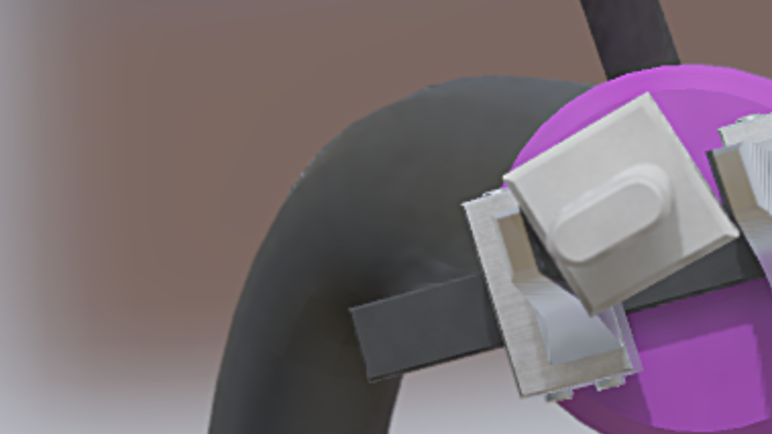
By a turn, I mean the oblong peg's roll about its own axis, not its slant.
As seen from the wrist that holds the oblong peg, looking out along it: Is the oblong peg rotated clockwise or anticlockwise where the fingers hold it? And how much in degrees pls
Clockwise, 14°
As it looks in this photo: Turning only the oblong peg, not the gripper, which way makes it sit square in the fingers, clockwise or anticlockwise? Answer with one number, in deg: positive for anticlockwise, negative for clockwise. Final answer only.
-14
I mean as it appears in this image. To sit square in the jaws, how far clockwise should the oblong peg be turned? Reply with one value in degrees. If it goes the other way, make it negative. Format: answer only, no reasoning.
14
